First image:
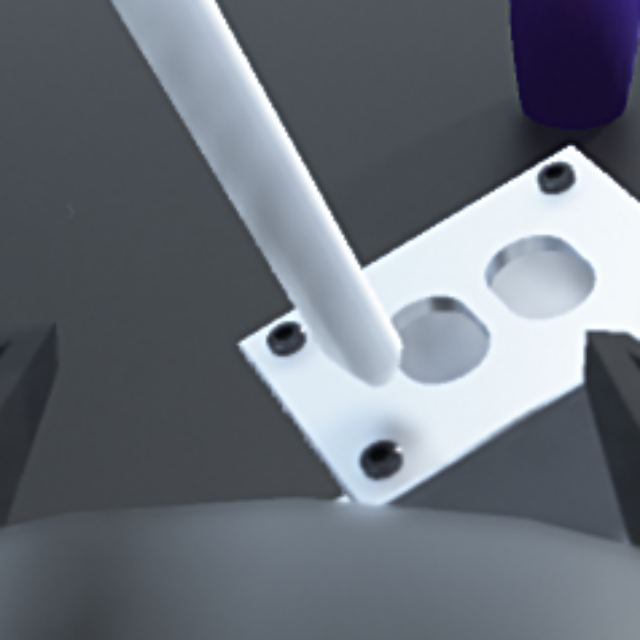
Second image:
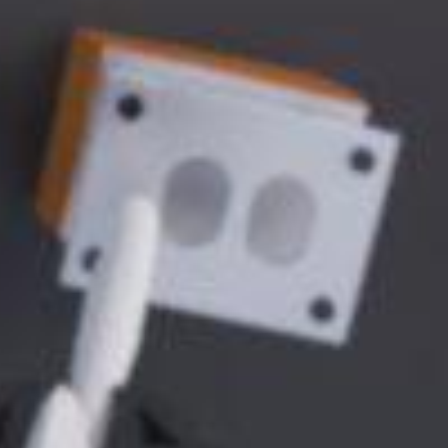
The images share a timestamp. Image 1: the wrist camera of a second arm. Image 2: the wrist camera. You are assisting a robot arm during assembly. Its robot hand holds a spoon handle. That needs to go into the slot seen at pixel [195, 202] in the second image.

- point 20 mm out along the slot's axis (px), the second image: (203, 227)
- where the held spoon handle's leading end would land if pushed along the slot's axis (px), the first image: (387, 401)
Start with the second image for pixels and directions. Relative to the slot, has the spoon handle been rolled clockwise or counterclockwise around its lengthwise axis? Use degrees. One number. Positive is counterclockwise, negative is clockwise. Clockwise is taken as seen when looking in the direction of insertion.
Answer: +11
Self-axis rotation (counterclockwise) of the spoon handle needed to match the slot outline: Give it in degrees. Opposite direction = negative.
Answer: -11
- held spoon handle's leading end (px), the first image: (373, 368)
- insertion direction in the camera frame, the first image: [0.30, 0.64, 0.71]
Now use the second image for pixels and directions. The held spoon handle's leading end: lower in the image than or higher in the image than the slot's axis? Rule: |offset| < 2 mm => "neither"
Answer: lower
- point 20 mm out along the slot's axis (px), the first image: (388, 219)
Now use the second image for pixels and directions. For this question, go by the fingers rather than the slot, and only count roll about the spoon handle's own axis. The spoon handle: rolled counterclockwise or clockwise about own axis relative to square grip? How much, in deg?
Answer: 0 degrees
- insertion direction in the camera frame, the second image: [-0.03, -0.40, 0.92]
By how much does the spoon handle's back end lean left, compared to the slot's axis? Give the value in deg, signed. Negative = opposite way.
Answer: +5
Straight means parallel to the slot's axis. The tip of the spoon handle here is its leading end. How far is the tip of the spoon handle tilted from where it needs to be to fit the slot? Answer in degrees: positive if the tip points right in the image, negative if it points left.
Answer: +5°
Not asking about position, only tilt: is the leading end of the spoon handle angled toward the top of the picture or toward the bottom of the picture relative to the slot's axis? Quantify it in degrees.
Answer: down, 1 degree
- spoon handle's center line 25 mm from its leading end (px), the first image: (289, 223)
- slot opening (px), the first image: (435, 339)
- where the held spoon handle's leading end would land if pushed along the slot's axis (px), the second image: (135, 219)
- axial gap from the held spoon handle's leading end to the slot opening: 6 mm
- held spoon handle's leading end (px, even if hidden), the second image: (135, 226)
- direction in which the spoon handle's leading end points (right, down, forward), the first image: [0.36, 0.60, 0.72]
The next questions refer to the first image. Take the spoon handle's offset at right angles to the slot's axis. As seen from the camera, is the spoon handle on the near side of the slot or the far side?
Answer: near
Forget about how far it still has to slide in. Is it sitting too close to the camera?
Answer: Yes
